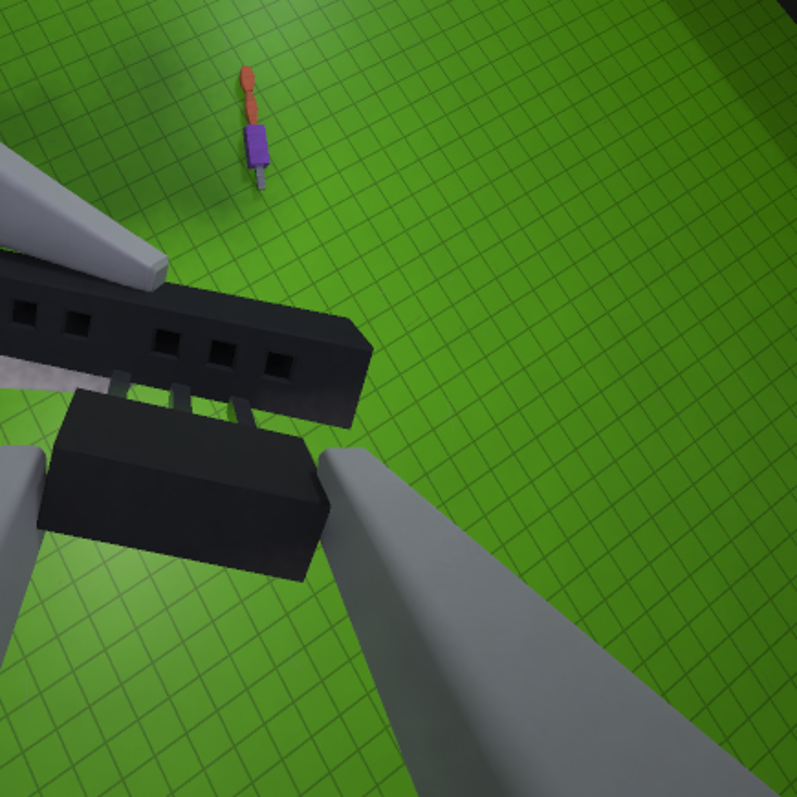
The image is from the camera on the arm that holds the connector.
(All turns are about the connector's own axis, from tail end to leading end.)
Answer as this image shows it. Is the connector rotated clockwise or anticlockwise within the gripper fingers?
clockwise
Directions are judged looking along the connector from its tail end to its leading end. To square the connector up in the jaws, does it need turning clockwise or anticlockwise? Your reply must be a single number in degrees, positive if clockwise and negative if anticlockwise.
-13
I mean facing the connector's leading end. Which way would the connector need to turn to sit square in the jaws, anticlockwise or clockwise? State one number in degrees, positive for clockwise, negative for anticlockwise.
13
